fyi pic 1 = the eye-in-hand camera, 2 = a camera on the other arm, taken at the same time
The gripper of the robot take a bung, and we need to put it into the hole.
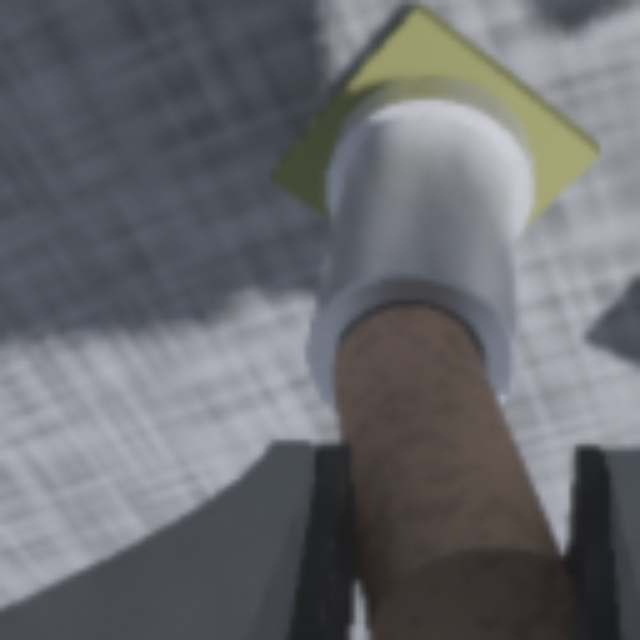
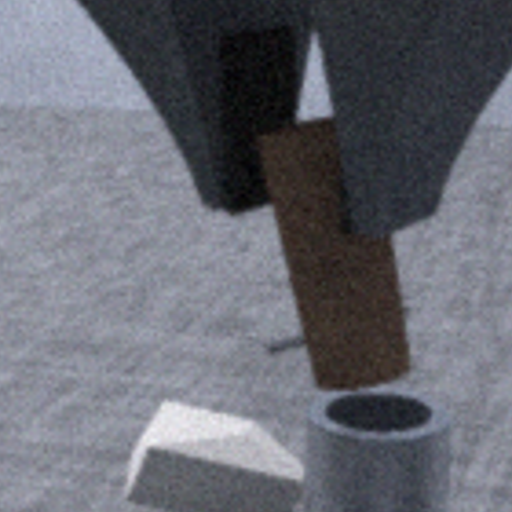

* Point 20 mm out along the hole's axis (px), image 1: (396, 504)
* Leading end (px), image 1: (404, 370)
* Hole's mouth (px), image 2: (378, 411)
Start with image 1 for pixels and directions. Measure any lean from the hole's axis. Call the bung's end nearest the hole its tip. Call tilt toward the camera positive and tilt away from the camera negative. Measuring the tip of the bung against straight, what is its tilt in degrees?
-5°
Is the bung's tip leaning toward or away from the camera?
It's leaning away from the camera.
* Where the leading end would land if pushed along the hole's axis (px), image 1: (409, 329)
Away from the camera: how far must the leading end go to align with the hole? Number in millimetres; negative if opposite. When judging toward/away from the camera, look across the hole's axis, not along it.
4.0
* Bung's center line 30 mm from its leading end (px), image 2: (319, 152)
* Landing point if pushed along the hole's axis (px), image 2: (362, 420)
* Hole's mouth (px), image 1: (410, 363)
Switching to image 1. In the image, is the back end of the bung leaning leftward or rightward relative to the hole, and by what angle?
Rightward, 11°
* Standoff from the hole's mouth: 6.6 mm
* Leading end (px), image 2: (363, 374)
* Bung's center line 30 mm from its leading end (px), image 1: (466, 593)
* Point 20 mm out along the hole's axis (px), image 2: (382, 271)
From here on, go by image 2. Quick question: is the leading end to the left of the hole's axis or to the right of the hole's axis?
Left
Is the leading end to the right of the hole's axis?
No
